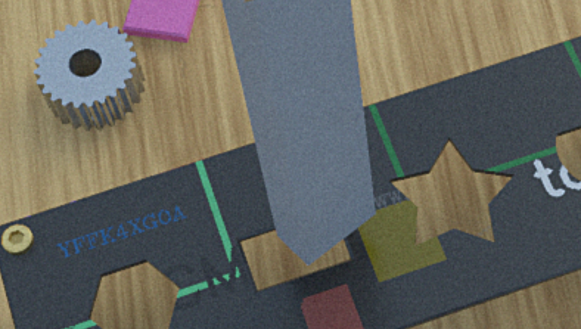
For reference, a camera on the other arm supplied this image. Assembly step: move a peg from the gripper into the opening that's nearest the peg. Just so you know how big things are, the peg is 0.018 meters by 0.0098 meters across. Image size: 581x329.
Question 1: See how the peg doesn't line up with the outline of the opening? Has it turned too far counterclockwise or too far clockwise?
counterclockwise

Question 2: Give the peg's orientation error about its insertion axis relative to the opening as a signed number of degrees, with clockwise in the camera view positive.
-22°

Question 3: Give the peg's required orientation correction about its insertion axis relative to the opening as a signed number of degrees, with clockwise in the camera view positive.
22°

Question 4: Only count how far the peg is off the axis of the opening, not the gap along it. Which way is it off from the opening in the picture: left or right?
Right

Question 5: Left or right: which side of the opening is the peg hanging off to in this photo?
right

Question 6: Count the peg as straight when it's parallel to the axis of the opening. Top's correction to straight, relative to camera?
7° toward the camera.

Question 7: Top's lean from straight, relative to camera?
7° away from the camera.

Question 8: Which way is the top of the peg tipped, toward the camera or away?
away
